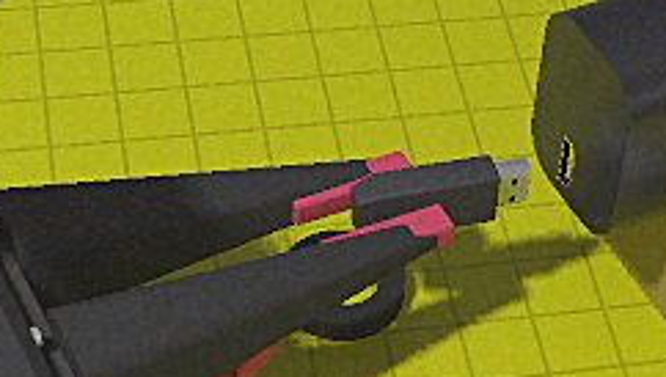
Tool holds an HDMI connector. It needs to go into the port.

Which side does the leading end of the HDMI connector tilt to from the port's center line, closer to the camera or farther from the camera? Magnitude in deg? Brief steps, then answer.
If it were straight, the HDMI connector would be seen about 66° from end-on
It's seen about 74° from end-on
Its tail end leans 74 - 66 = 8° farther from the camera, so its leading end points closer to the camera
Final answer: closer, 8°
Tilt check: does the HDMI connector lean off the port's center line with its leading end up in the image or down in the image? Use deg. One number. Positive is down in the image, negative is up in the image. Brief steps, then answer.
Leading end at (526, 182)
30 mm back along its center line: (414, 200)
If it were straight, that would be at (423, 215)
The difference has a component of 17.2 px up in the image
At about 3.94 px/mm, that's 17.2 / 3.94 = 4.4 mm
Its tail end leans asin(4.4 / 30) = 8° that way, so its leading end points down in the image
Final answer: 8
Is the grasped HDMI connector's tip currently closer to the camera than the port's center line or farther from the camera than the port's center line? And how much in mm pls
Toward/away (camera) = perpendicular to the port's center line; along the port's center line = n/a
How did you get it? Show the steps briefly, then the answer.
Leading end at (526, 182), port at (566, 163)
Gap along the axis ≈ 10.7 mm
Pushed straight in, it lands at (561, 170)
Its miss has a component of 6.8 px farther from the camera
Scale that way ≈ 1.67 px/mm
Offset = 6.8 / 1.67 = 4.1 mm
Final answer: farther, 4.1 mm
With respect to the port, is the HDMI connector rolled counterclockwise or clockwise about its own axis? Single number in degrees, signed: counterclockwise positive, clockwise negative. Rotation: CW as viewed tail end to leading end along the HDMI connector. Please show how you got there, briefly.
Across its leading end, its midline runs from (523, 175) to (528, 188)
Matched to the port, that would run from (523, 175) to (528, 188)
So it's rolled about 0°
Final answer: 0
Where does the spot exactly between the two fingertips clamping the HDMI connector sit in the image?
(426, 196)
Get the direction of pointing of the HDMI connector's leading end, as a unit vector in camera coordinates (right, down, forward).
[0.95, -0.18, 0.25]
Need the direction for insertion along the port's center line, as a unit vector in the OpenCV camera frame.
[0.87, -0.31, 0.38]
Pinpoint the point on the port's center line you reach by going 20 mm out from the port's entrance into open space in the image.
(499, 185)
